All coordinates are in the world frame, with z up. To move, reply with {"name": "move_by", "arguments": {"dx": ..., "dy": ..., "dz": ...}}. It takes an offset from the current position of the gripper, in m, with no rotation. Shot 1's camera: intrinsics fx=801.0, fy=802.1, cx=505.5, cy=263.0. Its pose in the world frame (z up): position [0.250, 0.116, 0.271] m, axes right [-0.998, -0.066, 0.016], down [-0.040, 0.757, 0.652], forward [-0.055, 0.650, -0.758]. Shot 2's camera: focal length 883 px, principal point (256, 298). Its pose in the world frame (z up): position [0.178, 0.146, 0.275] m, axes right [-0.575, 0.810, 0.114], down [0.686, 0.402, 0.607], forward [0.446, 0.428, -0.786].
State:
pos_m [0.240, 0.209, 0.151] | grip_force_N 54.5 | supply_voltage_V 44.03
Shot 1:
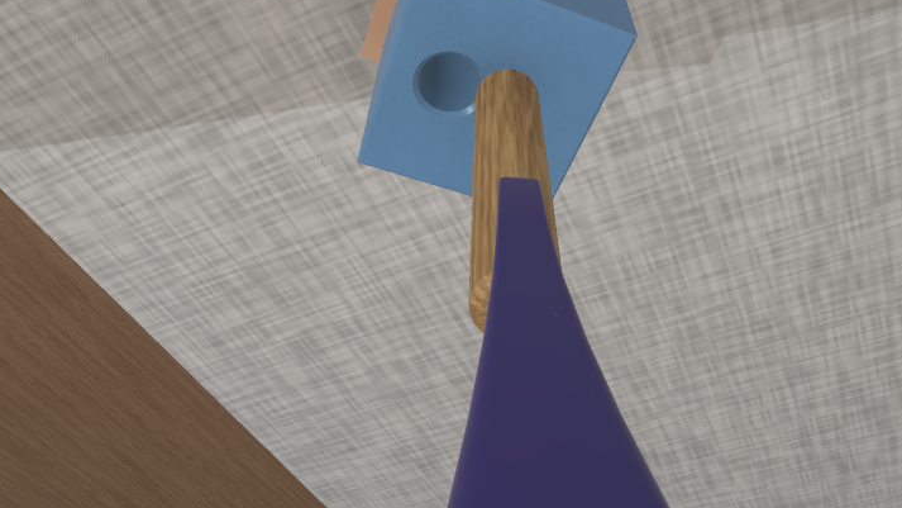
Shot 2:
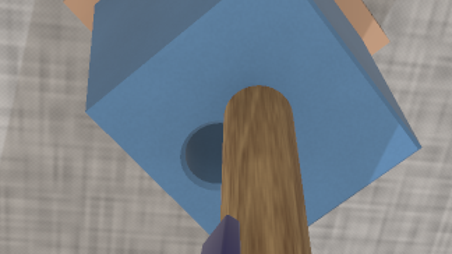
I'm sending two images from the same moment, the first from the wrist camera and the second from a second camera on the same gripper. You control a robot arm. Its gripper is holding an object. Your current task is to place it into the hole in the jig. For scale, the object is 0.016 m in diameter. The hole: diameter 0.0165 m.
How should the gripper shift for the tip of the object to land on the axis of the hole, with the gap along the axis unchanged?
{"name": "move_by", "arguments": {"dx": 0.015, "dy": -0.001, "dz": 0.000}}
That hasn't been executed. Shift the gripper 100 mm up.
{"name": "move_by", "arguments": {"dx": 0.000, "dy": 0.000, "dz": 0.100}}
